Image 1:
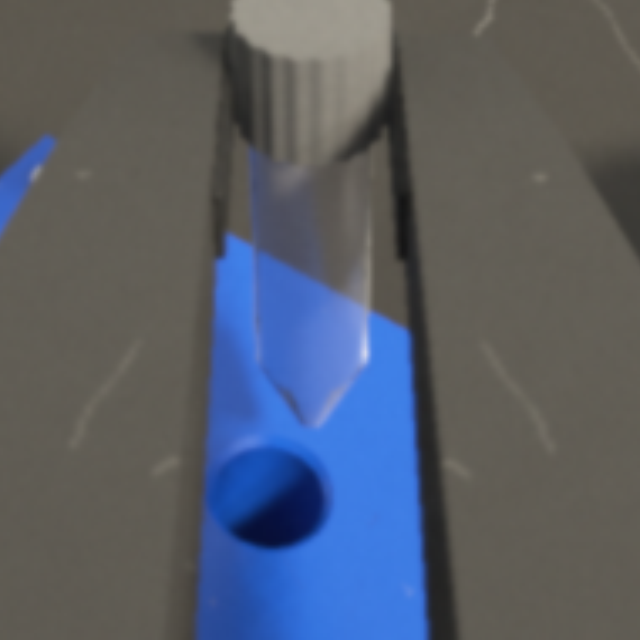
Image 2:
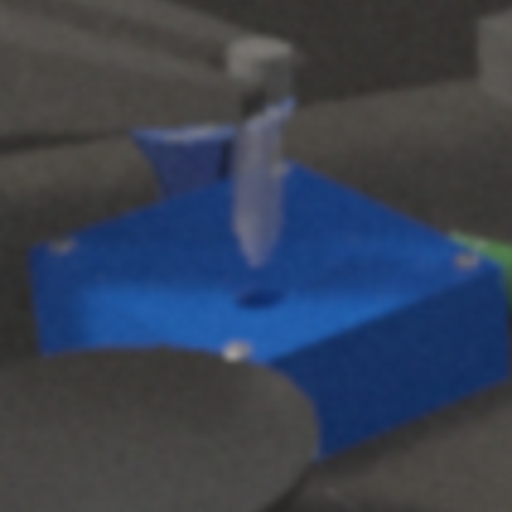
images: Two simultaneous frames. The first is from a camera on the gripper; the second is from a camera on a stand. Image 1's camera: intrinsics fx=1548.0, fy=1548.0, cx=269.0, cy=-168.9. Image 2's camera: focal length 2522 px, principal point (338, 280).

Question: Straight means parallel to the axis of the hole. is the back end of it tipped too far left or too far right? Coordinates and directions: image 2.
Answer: right
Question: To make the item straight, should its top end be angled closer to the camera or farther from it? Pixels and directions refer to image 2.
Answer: It should be angled closer to the camera.
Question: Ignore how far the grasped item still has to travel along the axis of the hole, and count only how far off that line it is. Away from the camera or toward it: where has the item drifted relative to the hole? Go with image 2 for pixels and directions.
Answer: Toward it
